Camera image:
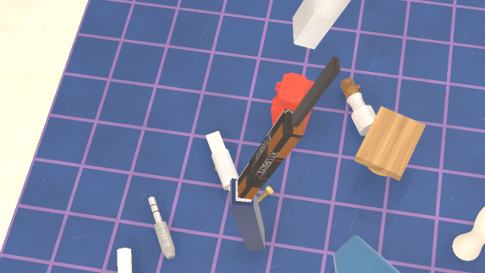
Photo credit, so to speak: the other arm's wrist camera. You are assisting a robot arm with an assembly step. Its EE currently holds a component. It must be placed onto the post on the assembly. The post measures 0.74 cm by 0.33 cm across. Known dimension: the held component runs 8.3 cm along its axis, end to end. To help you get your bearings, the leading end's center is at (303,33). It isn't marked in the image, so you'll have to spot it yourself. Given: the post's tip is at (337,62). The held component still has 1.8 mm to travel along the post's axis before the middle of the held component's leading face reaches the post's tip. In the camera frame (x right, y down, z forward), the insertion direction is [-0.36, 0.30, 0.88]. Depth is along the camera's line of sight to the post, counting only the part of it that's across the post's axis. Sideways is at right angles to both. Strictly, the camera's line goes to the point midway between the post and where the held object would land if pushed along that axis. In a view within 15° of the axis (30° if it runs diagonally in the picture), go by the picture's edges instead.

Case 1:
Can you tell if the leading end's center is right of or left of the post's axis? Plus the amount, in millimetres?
20.0 mm left
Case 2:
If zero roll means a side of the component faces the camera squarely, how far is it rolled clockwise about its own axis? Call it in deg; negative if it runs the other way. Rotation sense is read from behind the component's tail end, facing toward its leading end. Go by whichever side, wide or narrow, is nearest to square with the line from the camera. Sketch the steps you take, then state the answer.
Across its leading end, its midline runs from (292,30) to (313,36)
Square to the camera, that would run from (294,26) to (312,40)
So it's rolled about 30° counterclockwise
=> -30
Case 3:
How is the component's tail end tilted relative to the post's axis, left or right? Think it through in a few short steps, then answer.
Leading end at (303,33)
20 mm back along its center line: (323,3)
If it were straight, that would be at (321,3)
The difference has a component of 2.5 px right
At about 2.45 px/mm, that's 2.5 / 2.45 = 1.0 mm
Its tail end leans asin(1.0 / 20) = 3° that way, so its leading end points left
=> right
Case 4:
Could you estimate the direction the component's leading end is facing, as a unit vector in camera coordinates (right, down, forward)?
[-0.42, 0.29, 0.86]
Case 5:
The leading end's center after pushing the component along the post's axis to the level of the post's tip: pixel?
(302,36)
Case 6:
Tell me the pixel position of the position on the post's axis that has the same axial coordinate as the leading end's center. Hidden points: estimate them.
(339,60)
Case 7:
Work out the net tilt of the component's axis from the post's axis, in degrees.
3
